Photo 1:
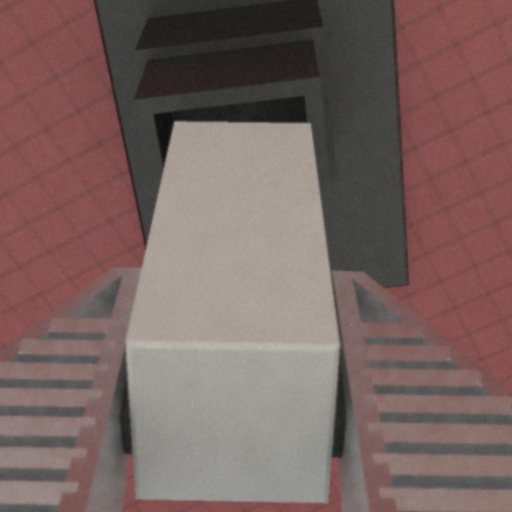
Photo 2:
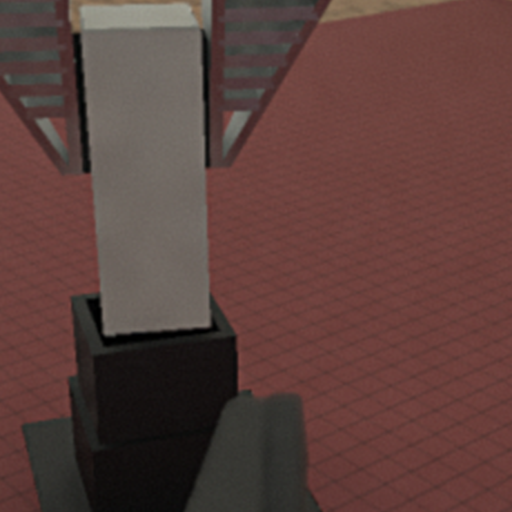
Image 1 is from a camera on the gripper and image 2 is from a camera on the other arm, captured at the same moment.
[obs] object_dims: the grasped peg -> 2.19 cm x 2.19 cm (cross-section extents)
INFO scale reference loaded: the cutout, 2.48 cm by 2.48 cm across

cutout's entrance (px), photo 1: x=238, y=174
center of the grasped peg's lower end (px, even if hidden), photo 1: x=242, y=183
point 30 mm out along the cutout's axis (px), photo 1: x=233, y=263
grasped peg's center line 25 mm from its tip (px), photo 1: x=239, y=256
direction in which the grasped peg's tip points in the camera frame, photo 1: [0.02, -0.48, 0.88]
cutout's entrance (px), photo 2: x=151, y=314
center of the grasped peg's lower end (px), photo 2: x=154, y=310
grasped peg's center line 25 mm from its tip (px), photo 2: x=148, y=200
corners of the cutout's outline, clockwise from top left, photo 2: x=84, y=299, x=193, y=285, x=221, y=331, x=103, y=347
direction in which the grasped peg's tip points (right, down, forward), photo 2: [-0.02, 0.90, 0.45]
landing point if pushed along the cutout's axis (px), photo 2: x=154, y=316
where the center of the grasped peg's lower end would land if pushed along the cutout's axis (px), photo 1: x=242, y=179

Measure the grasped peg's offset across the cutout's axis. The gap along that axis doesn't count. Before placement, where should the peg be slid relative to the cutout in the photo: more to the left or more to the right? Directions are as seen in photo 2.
It should be slid more to the left.

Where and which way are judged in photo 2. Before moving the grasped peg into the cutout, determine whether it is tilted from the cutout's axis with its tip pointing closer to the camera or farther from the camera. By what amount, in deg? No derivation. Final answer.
0°

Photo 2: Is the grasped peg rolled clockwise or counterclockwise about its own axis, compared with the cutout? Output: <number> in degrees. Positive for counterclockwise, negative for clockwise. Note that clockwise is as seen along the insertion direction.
-8

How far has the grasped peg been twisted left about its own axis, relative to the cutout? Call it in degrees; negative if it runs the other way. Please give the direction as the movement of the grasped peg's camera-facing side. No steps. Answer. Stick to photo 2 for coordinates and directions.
8

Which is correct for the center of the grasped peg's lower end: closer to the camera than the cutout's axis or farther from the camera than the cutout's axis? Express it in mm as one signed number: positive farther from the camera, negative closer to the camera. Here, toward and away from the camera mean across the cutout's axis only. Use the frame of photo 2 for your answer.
-1

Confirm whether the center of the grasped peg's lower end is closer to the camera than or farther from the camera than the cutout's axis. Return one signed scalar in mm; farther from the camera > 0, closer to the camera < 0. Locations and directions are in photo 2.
-1
